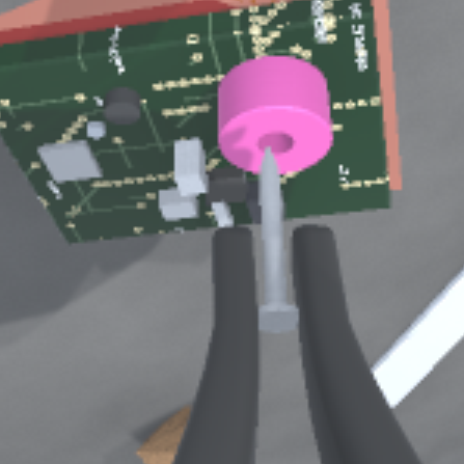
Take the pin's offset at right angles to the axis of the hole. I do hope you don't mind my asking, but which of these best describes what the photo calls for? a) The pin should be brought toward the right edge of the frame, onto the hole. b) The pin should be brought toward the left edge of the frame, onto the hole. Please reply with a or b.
a
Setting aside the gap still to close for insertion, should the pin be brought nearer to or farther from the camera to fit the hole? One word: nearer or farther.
farther
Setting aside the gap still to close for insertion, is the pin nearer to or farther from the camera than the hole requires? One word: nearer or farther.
nearer
